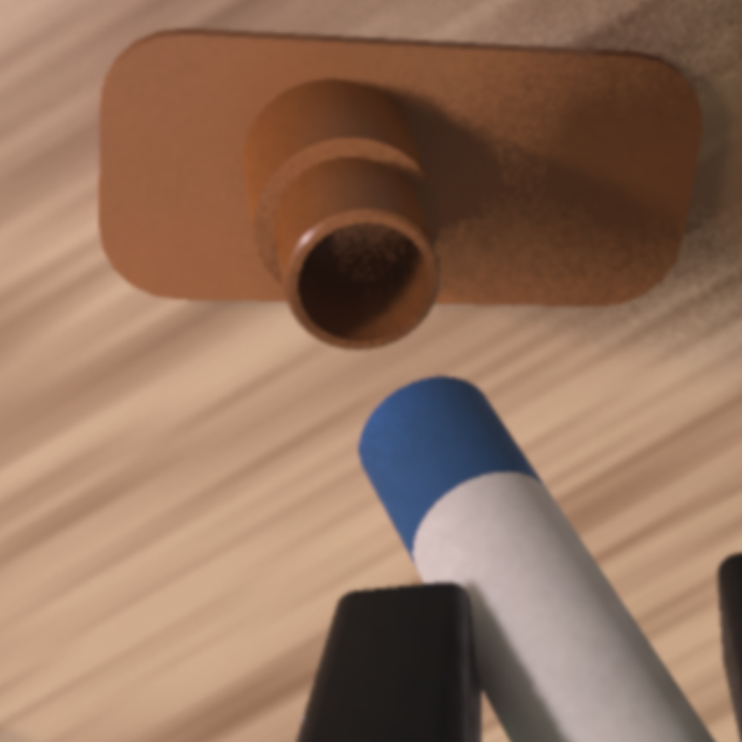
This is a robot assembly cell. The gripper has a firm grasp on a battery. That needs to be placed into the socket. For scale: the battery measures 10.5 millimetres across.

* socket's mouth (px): [363, 283]
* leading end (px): [424, 433]
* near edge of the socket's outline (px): [346, 225]
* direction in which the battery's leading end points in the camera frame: [-0.38, -0.54, 0.75]
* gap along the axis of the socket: 42.9 mm
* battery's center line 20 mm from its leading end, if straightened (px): [473, 594]
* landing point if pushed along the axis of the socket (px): [355, 199]
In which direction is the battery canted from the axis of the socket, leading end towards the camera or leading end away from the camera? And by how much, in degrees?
8° towards
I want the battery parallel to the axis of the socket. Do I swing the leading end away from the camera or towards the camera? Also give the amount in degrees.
8° away
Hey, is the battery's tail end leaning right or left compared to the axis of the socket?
right
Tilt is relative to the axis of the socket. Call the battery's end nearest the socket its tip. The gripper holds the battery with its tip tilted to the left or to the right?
The tip is tilted to the left.
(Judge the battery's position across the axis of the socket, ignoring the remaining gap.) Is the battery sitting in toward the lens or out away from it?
in
